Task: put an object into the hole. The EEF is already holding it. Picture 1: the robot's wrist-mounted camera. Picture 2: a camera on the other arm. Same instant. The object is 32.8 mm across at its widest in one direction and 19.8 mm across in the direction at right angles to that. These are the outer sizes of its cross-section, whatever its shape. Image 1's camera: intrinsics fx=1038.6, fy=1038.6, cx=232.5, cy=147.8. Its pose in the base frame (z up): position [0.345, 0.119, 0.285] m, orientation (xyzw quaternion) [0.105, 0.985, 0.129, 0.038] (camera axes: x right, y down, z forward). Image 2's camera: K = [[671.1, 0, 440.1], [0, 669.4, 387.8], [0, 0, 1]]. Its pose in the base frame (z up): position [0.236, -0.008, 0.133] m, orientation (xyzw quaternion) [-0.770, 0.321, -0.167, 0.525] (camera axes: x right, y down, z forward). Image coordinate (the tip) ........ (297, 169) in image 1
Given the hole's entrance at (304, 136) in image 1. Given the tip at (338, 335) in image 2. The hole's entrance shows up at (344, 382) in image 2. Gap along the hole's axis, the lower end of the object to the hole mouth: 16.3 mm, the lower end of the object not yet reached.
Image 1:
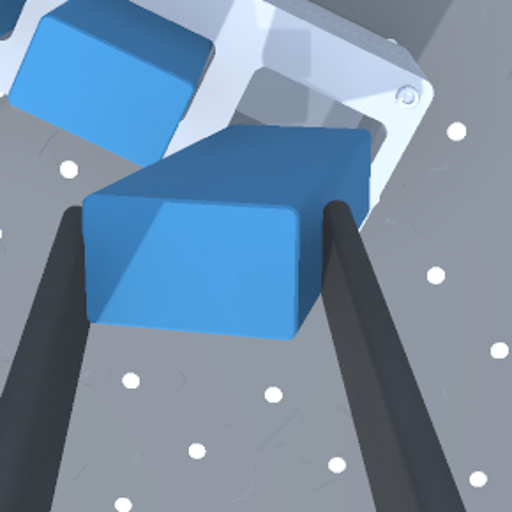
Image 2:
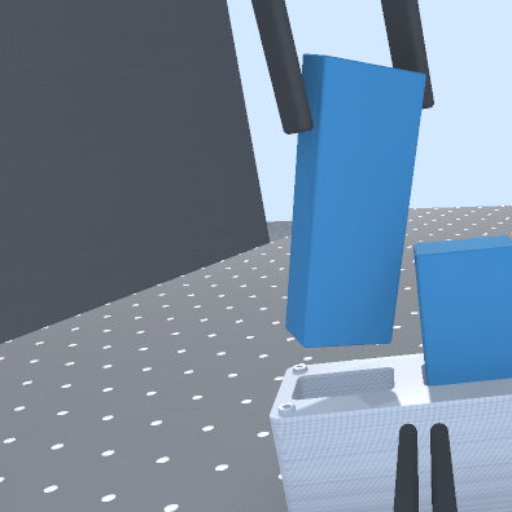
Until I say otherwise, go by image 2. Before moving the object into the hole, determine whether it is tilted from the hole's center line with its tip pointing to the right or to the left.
left
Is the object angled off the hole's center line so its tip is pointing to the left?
yes
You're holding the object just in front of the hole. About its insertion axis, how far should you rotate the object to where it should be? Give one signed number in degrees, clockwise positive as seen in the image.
+26°
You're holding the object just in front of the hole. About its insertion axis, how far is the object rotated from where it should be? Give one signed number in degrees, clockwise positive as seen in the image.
-26°
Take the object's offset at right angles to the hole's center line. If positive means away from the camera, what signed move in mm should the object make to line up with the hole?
-4.0 mm
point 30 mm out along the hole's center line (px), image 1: (306, 171)
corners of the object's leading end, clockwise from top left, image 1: (229, 125), (369, 131), (367, 214), (229, 206)
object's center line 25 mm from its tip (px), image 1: (274, 189)
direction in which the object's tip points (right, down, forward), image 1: [0.25, -0.14, 0.96]
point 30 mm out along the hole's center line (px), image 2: (332, 301)
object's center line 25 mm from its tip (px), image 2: (345, 266)
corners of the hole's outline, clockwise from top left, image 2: (298, 376), (393, 366), (394, 390), (290, 400)
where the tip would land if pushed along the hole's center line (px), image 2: (344, 378)
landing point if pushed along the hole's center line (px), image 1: (297, 150)
